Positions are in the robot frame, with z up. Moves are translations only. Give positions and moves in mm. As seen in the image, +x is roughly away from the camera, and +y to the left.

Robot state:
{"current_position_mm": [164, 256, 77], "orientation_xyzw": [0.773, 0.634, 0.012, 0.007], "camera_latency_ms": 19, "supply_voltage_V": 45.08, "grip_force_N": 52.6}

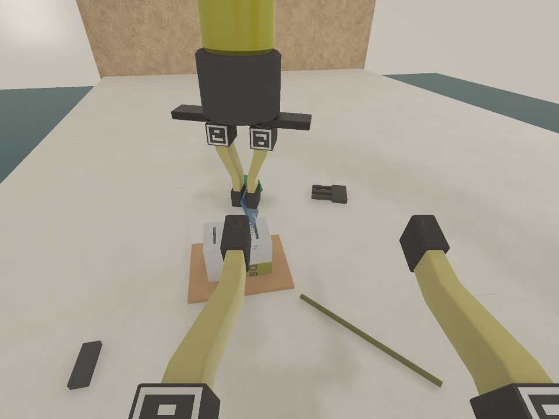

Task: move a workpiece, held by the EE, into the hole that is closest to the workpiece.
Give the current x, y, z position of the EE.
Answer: [164, 256, 77]
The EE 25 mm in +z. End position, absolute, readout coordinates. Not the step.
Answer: [164, 256, 102]
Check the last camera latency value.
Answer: 19 ms
